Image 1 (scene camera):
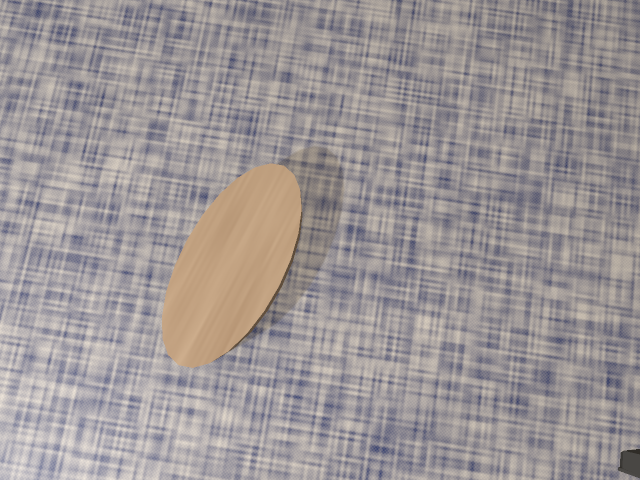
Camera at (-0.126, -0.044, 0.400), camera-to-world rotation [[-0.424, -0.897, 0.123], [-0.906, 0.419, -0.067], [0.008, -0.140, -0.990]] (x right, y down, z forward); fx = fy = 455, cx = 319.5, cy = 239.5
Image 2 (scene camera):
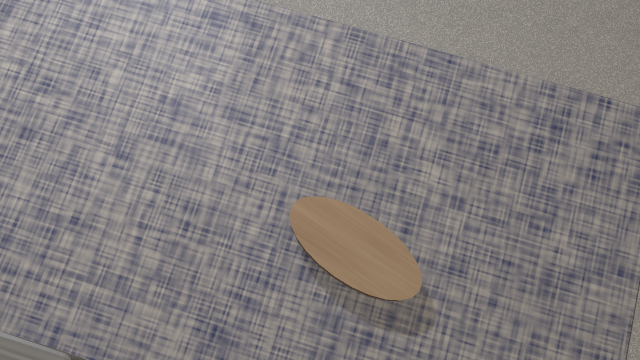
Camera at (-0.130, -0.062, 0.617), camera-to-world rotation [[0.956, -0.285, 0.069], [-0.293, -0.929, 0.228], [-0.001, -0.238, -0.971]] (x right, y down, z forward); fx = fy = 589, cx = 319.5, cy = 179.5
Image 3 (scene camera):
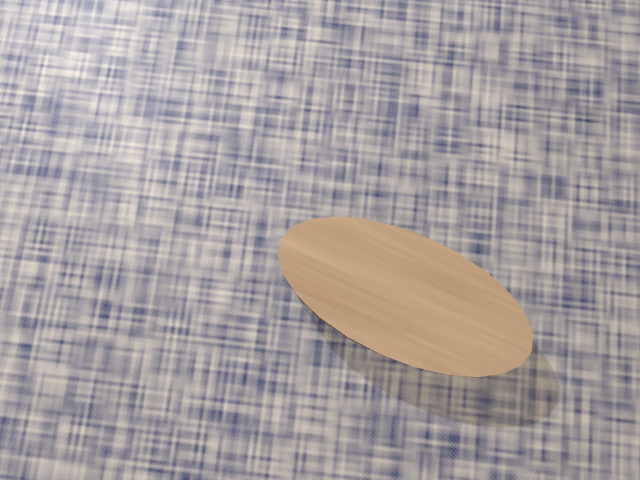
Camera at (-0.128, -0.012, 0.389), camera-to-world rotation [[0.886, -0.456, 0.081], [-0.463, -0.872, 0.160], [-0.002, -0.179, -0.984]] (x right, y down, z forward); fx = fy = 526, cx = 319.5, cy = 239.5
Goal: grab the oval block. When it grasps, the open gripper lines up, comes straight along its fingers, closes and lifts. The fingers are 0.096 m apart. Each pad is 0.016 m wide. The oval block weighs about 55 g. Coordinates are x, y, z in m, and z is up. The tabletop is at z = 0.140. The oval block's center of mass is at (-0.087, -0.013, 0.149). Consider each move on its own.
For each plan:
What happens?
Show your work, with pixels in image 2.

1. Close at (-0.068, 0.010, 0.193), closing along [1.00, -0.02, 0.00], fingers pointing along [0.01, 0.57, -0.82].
Open fingertips: (310, 220) and (435, 186)
Their height above the table: 0.053 m
Way in: clear.
Between the pads: nothing. They close 0.037 m short of it.
Answer: The fingers miss it, and close on air.

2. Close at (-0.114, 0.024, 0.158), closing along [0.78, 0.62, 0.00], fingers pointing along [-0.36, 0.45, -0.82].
Open fingertips: (272, 262) and (341, 163)
Their height above the table: 0.018 m
Way in: clear.
The fingers overlap it by 0.006 m from their tips.
Width at the pads: 0.042 m
Once gripped, the pads press on it about 25° from head-on.
Weight: about 55 g
Center of mass: (354, 248)
The pads can hold that.
Answer: It's held firmly, and lifts cleanly.

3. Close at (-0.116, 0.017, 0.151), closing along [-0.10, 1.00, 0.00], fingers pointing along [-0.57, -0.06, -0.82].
Open fingertips: (286, 169) and (332, 278)
Their height above the table: 0.011 m
Way in: a finger hits the oval block at (349, 271).
Answer: A finger hits the oval block on the way in.

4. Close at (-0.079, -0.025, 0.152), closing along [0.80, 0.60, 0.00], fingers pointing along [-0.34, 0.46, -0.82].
Open fingertips: (332, 308) and (402, 210)
Their height above the table: 0.012 m
Way in: clear.
The fingers overlap it by 0.013 m from their tips.
Width at the pads: 0.054 m
Once gripped, the pads press on it head-on.
Weight: about 55 g
Center of mass: (354, 248)
The pads can hold that.
Answer: It's held firmly, and lifts cleanly.

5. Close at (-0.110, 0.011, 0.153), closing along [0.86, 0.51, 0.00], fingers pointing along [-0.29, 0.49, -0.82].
Open fingertips: (276, 271) and (358, 183)
Their height above the table: 0.013 m
Way in: clear.
The fingers overlap it by 0.011 m from their tips.
Width at the pads: 0.052 m
Once gripped, the pads press on it about 10° from head-on.
Weight: about 55 g
Center of mass: (354, 248)
The pads can hold that.
Answer: It's held firmly, and lifts cleanly.

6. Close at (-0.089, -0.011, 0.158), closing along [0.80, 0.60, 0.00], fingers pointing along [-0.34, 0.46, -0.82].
Open fingertips: (315, 294) and (387, 195)
Their height above the table: 0.018 m
Way in: clear.
The fingers overlap it by 0.006 m from their tips.
Width at the pads: 0.054 m
Once gripped, the pads press on it head-on.
Weight: about 55 g
Center of mass: (354, 248)
The pads can hold that.
Answer: It's held firmly, and lifts cleanly.
